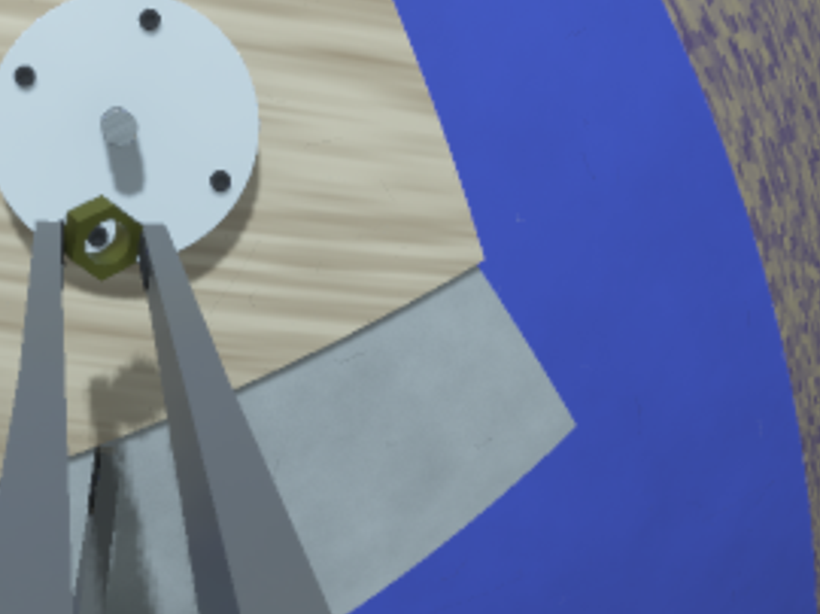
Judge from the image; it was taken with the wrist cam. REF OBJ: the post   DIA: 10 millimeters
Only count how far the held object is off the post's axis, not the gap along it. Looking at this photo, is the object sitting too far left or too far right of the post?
It's sitting too far left.
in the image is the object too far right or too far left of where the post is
too far left
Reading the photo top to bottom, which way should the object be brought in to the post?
Toward the top
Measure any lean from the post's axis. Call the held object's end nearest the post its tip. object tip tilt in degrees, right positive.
-20
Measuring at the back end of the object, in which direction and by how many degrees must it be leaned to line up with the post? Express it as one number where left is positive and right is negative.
+20°
